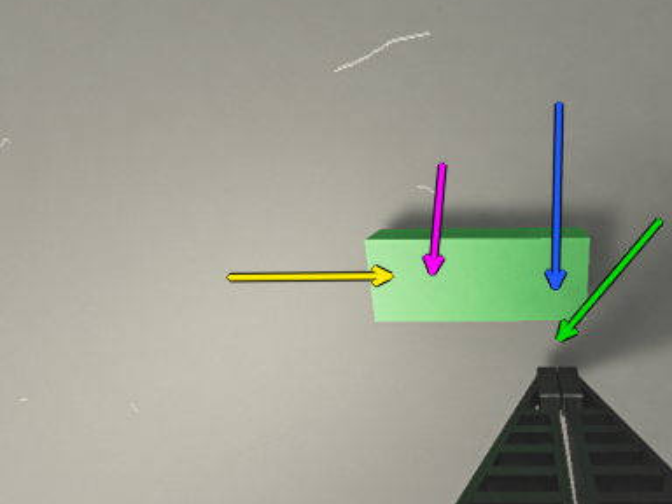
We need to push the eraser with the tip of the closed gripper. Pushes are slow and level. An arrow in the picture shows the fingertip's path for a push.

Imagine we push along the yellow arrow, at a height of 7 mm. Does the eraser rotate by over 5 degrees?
No.
